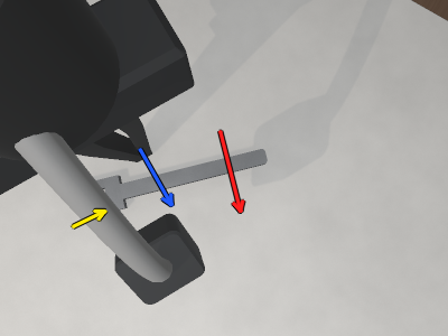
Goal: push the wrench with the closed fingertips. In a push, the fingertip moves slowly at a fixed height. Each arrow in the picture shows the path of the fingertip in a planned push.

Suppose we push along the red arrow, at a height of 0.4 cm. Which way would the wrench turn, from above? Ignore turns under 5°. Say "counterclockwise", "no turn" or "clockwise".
clockwise
